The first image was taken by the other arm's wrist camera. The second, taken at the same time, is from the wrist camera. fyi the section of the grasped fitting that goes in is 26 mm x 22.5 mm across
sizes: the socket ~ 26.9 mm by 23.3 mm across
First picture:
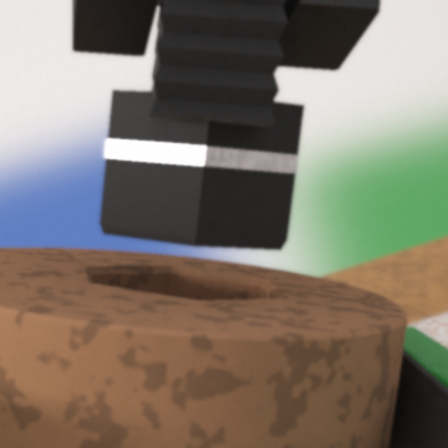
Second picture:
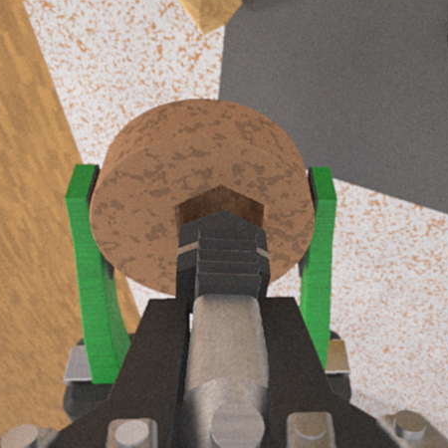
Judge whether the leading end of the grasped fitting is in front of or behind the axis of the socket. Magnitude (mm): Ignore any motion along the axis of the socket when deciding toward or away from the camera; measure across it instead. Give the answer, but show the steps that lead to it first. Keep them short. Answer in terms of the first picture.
The first picture: tip at [188, 238], socket at [183, 281]
The second picture: tip at [221, 243], socket at [221, 225]
Let g be the gap along the axis, d the offset away from the first picture's camera, and s the offset to the right in the first picture
s ≈ 0.1 mm
In the first picture it looks 5.5 mm out along the axis: 0.99 g + 0.14 d = 5.5
In the second picture it looks 5.2 mm out along the axis: 0.68 g - 0.73 d + 0.1 s = 5.2
Solving: g = 5.8 mm, d = -1.7 mm
Answer: In front, 1.7 mm
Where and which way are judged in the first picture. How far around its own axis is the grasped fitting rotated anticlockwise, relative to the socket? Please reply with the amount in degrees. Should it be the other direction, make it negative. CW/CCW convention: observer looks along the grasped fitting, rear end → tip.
-5
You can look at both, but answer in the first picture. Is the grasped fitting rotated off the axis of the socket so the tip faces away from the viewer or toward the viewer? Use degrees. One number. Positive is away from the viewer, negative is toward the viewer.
-2
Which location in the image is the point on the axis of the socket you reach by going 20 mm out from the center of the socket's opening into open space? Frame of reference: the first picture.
[199, 124]
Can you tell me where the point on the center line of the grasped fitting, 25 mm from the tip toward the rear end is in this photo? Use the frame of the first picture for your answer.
[210, 35]
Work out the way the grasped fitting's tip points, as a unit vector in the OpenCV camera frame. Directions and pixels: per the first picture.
[-0.08, 0.98, 0.16]
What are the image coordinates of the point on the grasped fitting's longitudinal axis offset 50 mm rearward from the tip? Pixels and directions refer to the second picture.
[223, 421]
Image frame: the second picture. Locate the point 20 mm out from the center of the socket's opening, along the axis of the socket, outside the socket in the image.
[221, 279]
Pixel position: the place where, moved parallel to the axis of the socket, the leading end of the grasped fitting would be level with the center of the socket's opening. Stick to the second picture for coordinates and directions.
[221, 229]
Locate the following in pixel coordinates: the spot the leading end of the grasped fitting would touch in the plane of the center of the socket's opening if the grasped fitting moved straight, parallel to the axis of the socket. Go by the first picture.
[184, 283]
